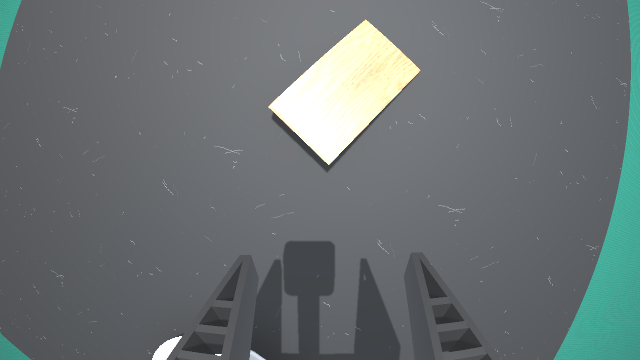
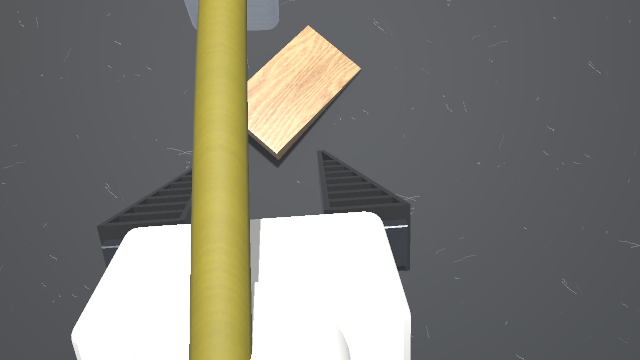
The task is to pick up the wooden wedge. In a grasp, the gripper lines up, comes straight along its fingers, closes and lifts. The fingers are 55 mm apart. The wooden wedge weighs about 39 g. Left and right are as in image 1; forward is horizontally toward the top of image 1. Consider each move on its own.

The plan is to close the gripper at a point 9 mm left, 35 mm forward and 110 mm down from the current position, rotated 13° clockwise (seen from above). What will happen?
It slips out as the fingers close.

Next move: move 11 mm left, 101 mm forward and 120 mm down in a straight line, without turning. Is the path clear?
No

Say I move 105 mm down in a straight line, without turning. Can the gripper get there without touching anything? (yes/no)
yes

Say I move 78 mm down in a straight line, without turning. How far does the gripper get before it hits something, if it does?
All the way

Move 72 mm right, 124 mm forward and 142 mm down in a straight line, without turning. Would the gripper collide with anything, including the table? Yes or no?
Yes

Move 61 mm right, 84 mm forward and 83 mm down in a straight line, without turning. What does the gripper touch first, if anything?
Nothing
